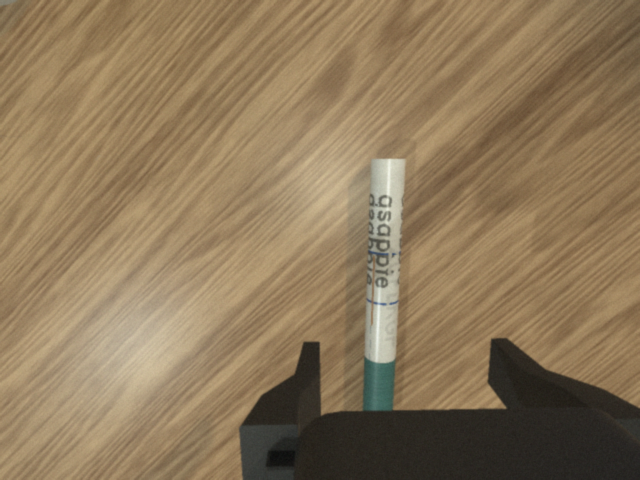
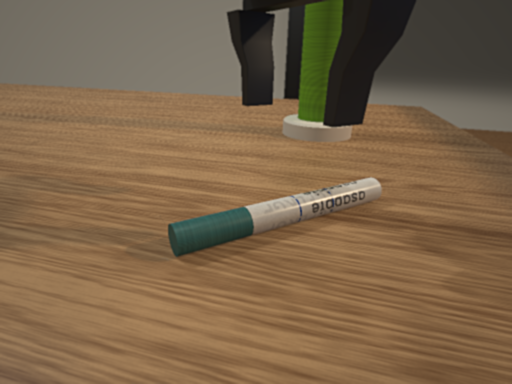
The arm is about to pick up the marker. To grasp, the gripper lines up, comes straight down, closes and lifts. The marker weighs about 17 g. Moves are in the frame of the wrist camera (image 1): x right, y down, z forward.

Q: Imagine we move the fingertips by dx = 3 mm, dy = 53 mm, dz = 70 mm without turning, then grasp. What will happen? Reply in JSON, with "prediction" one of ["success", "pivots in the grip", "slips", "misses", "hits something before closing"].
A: {"prediction": "success"}

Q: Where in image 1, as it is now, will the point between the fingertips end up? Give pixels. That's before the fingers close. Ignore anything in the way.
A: (381, 418)

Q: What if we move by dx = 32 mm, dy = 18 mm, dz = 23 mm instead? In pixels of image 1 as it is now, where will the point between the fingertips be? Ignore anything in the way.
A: (467, 387)

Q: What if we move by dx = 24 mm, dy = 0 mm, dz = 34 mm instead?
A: (441, 339)
